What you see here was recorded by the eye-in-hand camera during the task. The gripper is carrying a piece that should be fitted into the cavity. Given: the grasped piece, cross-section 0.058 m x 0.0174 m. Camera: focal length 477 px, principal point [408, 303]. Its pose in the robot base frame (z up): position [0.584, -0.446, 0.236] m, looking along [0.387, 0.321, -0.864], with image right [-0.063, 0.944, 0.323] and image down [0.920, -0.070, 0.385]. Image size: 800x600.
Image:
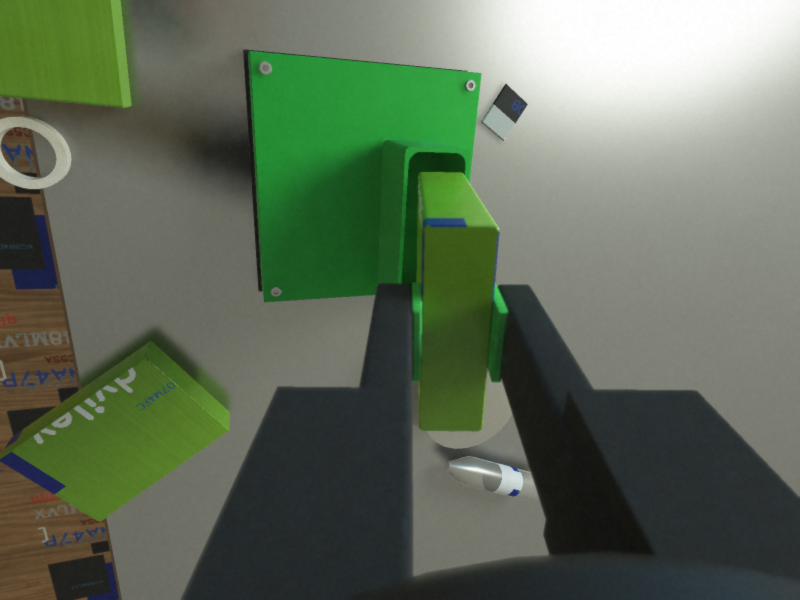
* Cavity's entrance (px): [432, 233]
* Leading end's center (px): [438, 245]
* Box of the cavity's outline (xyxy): [399, 151, 467, 306]
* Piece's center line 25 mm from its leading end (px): [442, 266]
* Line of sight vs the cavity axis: 26°
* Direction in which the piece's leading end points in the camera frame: [0.00, -0.40, 0.91]
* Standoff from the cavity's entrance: 10.1 mm
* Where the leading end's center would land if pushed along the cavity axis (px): [429, 239]
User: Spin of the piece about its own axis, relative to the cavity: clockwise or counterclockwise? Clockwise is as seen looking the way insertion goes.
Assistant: Counterclockwise
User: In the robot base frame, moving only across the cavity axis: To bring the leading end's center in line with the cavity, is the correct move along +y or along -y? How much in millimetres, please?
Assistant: 0.9 mm +y
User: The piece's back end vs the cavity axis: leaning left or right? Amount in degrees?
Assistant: 19° left
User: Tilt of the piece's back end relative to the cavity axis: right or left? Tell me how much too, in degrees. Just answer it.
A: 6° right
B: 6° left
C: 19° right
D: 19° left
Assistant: D
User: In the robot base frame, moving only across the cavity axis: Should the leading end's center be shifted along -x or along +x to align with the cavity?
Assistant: -x
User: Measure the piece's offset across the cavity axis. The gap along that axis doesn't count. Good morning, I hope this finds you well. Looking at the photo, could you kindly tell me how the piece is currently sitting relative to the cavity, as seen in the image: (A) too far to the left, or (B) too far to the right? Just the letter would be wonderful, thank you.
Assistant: A
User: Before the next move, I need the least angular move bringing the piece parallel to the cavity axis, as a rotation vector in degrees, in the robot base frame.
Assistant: [-19, -1, 0]
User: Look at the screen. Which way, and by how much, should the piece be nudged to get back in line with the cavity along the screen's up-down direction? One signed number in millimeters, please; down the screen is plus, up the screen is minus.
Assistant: -2.5 mm
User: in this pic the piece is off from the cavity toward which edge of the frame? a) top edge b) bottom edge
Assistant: b
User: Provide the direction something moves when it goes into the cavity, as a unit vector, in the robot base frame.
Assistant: [0.00, 0.00, -1.00]
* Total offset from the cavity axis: 2.7 mm
